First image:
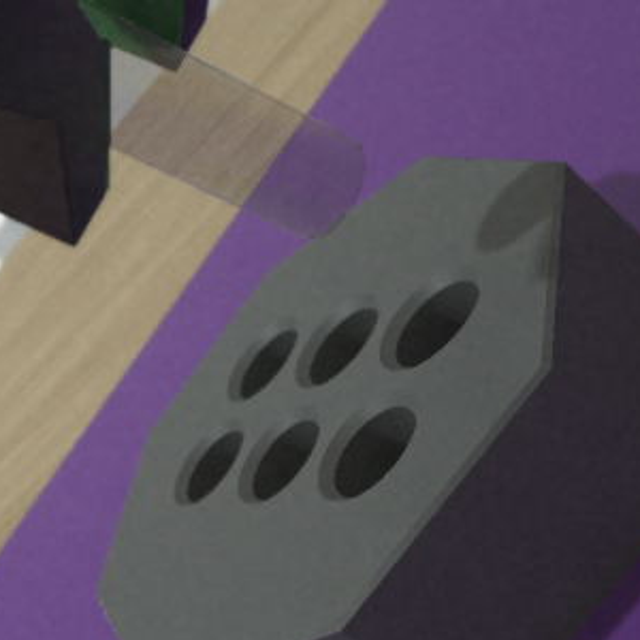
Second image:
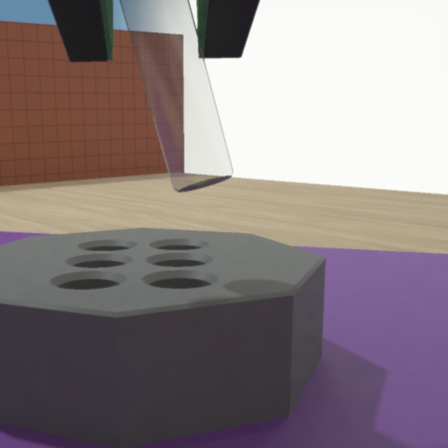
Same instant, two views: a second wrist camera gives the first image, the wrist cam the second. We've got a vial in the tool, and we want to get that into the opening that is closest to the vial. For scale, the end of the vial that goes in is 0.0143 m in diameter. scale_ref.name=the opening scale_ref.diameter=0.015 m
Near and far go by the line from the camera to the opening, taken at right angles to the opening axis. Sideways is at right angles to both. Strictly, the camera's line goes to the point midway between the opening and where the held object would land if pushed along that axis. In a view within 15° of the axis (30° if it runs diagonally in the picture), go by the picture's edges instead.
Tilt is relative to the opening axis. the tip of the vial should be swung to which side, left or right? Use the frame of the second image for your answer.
left

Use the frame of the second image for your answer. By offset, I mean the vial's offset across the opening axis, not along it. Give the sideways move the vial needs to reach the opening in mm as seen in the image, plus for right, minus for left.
-5.7 mm

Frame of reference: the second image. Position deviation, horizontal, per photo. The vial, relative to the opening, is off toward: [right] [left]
Right

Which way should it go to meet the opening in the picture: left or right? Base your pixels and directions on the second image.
Left
